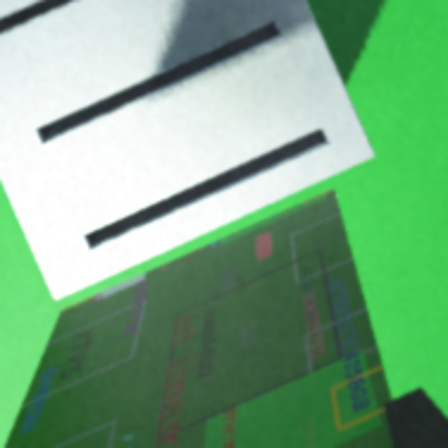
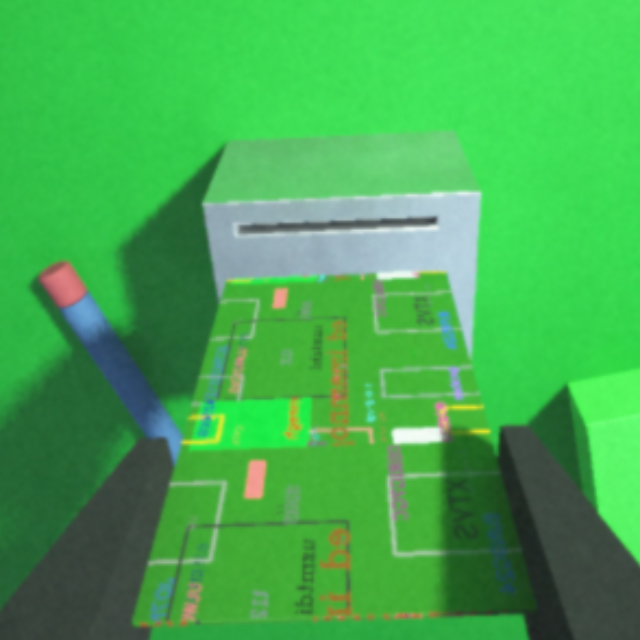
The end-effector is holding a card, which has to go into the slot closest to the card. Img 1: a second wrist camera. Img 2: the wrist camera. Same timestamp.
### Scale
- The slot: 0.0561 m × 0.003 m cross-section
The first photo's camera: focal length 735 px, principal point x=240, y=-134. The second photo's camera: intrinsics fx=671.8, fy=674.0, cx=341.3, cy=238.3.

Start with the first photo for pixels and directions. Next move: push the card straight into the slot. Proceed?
Yes. It's lined up and straight, so guide it straight in.
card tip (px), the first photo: x=198, y=250
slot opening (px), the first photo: x=206, y=189
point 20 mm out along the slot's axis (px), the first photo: x=200, y=235
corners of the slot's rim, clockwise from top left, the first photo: x=84, y=235, x=322, y=129, x=328, y=142, x=90, y=248
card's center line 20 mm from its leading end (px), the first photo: x=189, y=318
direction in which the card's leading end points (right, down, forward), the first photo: [0.01, 0.00, 1.00]
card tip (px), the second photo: x=336, y=276
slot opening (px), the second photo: x=336, y=226
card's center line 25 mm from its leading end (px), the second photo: x=335, y=338
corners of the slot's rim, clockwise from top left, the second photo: x=235, y=226, x=437, y=217, x=437, y=227, x=236, y=235
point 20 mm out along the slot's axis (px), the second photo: x=335, y=263
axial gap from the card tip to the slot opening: 25.7 mm
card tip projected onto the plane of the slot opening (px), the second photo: x=336, y=227
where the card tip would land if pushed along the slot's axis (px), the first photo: x=205, y=188
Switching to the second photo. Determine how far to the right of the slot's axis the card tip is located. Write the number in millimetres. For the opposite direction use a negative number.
0.1
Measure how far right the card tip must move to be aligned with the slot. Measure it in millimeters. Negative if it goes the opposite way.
-0.1
